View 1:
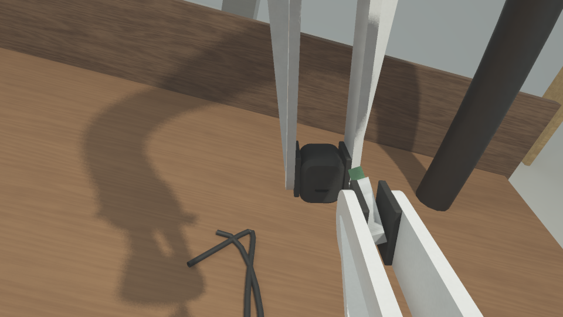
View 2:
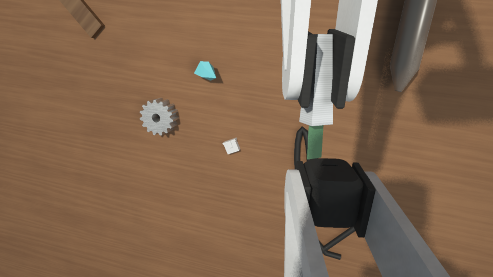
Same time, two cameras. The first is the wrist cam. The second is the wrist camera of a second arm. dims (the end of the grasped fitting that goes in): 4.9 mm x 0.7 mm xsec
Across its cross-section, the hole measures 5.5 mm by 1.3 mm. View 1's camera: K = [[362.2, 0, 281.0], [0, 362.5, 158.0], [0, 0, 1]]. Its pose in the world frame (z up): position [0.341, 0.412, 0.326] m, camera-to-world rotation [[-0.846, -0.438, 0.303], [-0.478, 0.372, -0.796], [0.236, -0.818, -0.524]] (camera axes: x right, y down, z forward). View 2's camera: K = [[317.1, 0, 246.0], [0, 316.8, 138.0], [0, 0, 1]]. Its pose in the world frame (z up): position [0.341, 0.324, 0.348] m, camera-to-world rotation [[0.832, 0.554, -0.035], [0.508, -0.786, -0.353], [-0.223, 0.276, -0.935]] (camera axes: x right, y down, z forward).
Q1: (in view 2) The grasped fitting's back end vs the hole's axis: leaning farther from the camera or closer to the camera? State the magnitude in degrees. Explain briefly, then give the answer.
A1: If it were straight, the grasped fitting would be seen about 66° from end-on
It's seen about 72° from end-on
Its back end leans 72 - 66 = 6° farther from the camera, so its tip points closer to the camera
=> Farther, 6°
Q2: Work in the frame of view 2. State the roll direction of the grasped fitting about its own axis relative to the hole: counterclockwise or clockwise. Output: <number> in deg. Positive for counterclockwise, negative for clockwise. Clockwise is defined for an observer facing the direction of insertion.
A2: +22
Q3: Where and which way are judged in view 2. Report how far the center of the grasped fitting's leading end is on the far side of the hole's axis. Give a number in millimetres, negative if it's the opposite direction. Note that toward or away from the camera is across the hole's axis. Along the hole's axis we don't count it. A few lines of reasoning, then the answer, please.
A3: View 2: tip at (313, 158), hole at (329, 164)
View 1: tip at (354, 168), hole at (321, 191)
Let g be the gap along the axis, d the offset away from view 2's camera, and s the offset to the right in view 2
s ≈ -5.1 mm
In view 2 it looks 1.2 mm out along the axis: 0.91 g + 0.42 d + 0.01 s = 1.2
In view 1 it looks 13.2 mm across the axis (right is positive): -0.47 d - 0.88 s = 13.2
Solving: g = 9.9 mm, d = -18.5 mm
=> -18.5
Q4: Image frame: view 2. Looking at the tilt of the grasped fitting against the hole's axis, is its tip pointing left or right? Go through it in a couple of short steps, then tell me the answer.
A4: Tip at (313, 158)
30 mm back along its center line: (319, 50)
If it were straight, that would be at (325, 50)
The difference has a component of 6.4 px left
At about 3.95 px/mm, that's 6.4 / 3.95 = 1.6 mm
Its back end leans asin(1.6 / 30) = 3° that way, so its tip points right
=> Right
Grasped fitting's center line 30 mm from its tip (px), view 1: (374, 229)
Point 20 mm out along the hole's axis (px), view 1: (327, 222)
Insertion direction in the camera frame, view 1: [-0.01, -0.47, 0.88]
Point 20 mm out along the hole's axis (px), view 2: (337, 109)
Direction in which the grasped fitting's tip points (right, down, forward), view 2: [0.00, 0.97, 0.25]
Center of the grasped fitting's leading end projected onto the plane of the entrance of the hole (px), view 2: (310, 188)
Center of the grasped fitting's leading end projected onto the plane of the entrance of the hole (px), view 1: (349, 155)
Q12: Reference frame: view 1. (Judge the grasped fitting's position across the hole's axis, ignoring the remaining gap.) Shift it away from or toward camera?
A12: Away
